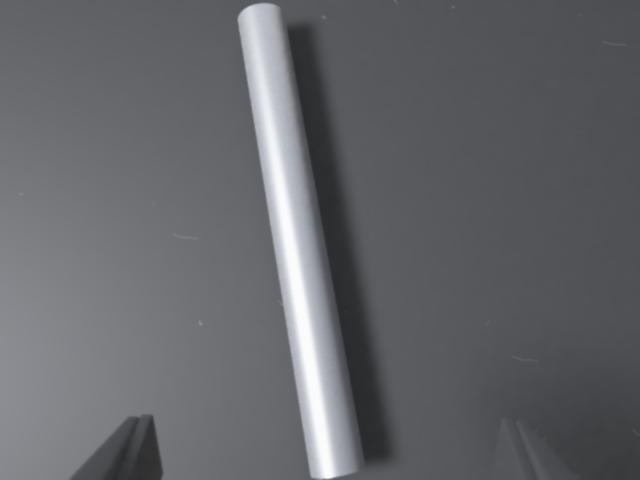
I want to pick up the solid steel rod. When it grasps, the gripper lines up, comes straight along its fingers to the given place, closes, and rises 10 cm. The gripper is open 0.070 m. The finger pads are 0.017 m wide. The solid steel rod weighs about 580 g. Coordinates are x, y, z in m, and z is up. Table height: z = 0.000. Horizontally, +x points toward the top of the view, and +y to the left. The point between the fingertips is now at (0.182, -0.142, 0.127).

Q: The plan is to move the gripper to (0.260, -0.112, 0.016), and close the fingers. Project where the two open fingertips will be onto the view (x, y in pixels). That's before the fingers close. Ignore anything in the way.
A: (173, 214) and (339, 215)

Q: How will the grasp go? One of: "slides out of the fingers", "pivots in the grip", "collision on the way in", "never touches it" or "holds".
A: holds

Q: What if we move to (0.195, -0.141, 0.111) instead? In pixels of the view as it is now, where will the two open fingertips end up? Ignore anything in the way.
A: (176, 378) and (468, 380)

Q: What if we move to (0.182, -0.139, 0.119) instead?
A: (159, 438) and (474, 442)

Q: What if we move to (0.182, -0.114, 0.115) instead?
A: (57, 436) and (361, 439)

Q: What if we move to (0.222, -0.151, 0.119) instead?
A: (218, 258) and (515, 260)
